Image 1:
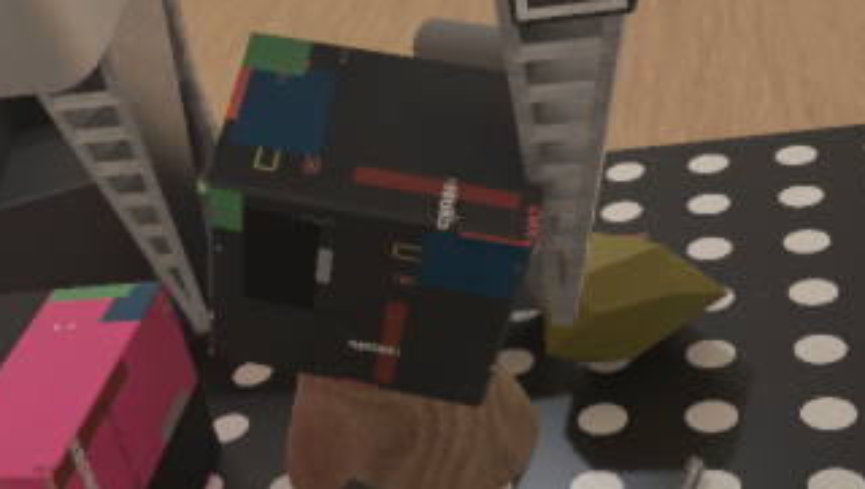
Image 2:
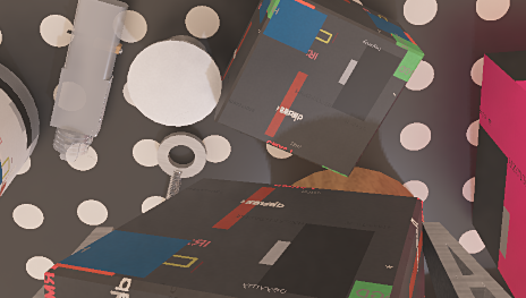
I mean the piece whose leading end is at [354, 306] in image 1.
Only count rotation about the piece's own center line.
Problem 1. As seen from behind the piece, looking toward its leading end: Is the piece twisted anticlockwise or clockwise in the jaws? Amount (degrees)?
21° anticlockwise
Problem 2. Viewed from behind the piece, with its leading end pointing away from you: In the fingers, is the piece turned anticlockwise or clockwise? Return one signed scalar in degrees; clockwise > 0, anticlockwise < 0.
-21
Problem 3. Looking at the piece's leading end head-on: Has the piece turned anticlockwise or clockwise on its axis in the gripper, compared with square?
Clockwise
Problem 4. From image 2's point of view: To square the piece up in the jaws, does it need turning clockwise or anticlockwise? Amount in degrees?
21° anticlockwise
